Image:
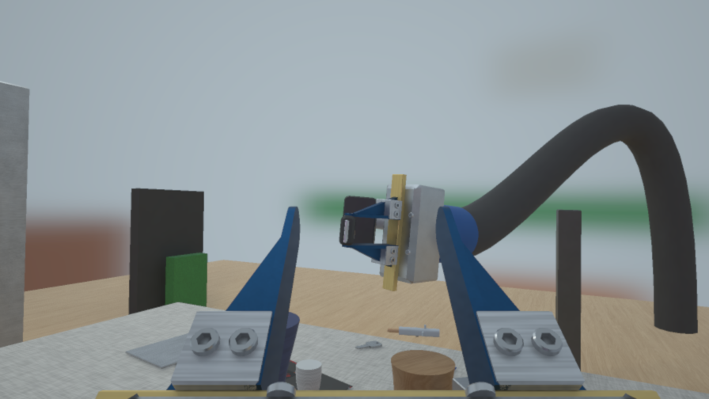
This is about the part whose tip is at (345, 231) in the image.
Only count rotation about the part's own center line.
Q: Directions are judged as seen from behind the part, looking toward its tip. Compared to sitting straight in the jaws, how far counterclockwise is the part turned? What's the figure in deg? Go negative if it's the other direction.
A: 0
